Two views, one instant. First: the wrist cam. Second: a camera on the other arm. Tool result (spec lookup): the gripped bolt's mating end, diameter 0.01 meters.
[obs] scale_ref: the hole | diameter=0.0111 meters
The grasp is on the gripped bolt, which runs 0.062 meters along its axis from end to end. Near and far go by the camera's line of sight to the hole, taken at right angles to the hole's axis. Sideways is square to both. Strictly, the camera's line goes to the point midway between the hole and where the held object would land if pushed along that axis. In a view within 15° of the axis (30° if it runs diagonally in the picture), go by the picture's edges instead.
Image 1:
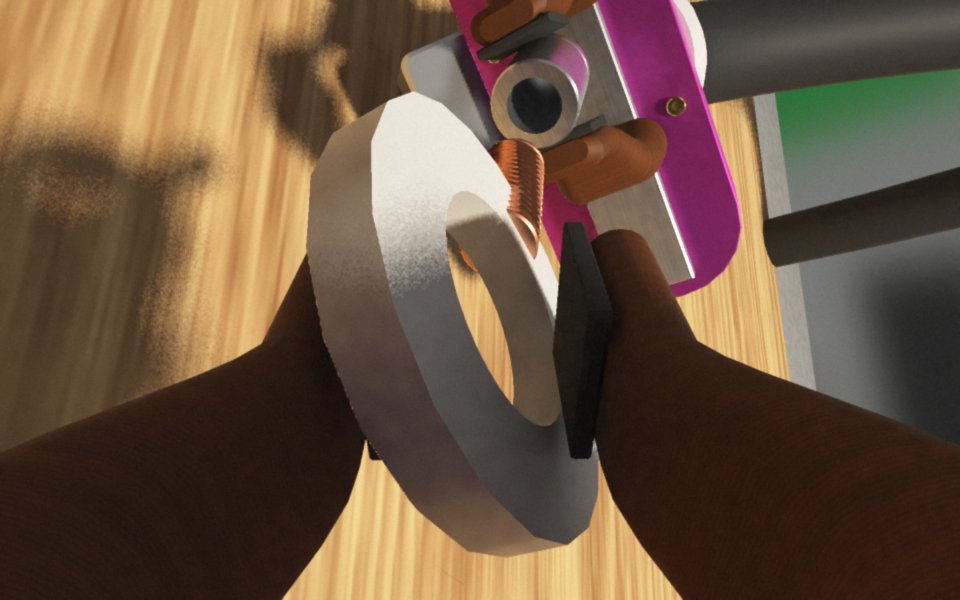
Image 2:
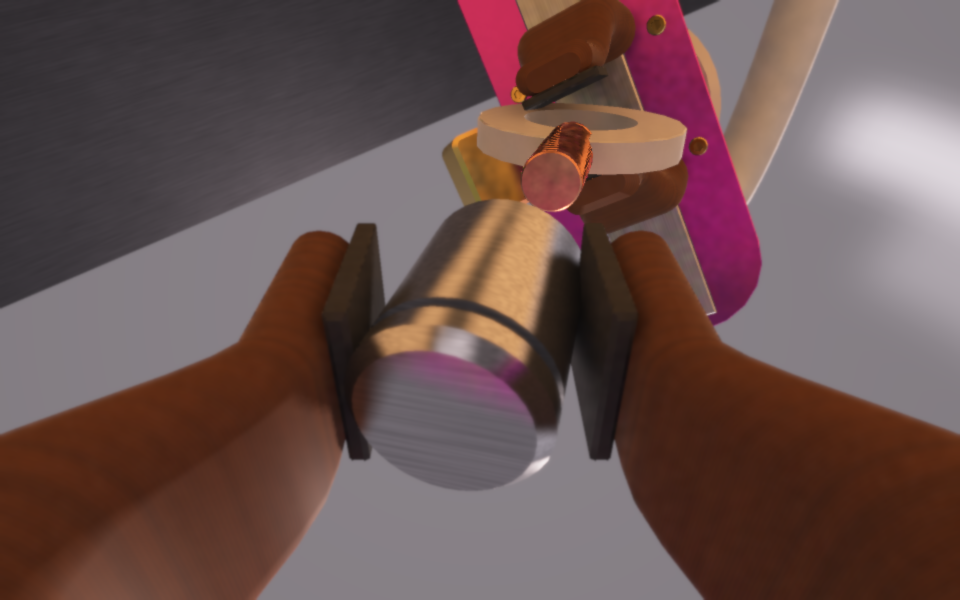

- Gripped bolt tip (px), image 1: [513, 167]
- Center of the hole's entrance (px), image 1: [534, 106]
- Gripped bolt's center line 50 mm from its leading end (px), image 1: [471, 382]
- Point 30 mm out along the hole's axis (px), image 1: [503, 167]
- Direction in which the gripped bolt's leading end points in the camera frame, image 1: [0.12, -0.56, 0.82]
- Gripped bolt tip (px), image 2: [550, 182]
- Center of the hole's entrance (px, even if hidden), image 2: [505, 271]
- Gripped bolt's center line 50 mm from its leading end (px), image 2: [583, 125]
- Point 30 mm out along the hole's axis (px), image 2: [546, 172]
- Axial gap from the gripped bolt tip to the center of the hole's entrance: 29.7 mm
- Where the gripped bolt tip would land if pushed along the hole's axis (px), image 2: [511, 282]
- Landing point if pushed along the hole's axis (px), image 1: [541, 107]
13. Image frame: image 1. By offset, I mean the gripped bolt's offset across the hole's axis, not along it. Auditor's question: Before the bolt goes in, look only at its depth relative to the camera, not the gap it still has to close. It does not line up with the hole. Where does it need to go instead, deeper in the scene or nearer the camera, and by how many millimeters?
Deeper in the scene, 0.6 mm
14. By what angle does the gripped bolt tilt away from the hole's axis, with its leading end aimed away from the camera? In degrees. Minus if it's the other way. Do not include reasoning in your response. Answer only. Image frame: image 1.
+5.1
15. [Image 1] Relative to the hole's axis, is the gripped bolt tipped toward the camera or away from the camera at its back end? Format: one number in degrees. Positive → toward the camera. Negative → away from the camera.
+5.1
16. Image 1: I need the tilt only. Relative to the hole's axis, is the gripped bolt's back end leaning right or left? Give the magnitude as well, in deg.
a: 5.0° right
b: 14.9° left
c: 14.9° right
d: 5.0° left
a
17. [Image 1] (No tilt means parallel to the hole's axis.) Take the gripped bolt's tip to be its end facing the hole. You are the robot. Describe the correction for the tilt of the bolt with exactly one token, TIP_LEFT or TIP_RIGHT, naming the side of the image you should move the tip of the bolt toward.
TIP_RIGHT
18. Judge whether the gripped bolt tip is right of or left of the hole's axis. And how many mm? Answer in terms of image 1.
Right, 1.4 mm
